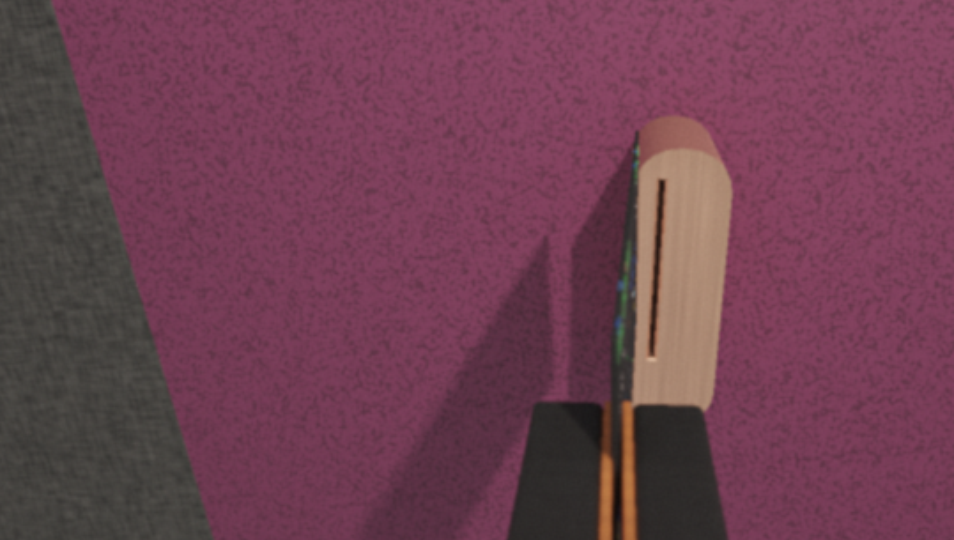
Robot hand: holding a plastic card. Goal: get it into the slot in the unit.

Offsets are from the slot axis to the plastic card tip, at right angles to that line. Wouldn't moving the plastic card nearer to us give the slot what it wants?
No
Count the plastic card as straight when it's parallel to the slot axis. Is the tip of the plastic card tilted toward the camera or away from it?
toward
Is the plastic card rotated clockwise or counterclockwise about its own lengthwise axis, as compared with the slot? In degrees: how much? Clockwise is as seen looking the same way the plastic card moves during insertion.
Counterclockwise, 2°
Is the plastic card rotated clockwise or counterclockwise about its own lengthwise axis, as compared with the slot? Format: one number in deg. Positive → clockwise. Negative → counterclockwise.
-2
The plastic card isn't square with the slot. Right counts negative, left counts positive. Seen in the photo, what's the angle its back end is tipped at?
3°
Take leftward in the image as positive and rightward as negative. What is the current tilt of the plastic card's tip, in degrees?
-3°
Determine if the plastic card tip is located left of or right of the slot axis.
Left
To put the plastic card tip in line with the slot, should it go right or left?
Right
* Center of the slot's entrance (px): [656, 273]
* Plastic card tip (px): [636, 232]
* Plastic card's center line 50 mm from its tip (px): [627, 351]
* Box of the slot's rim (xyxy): [648, 182, 665, 357]
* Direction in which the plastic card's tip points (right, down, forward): [0.11, -0.32, 0.94]
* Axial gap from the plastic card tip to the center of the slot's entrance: 14.6 mm
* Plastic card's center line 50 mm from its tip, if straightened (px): [638, 341]
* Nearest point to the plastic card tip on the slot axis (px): [658, 299]
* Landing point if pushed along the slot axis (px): [635, 211]
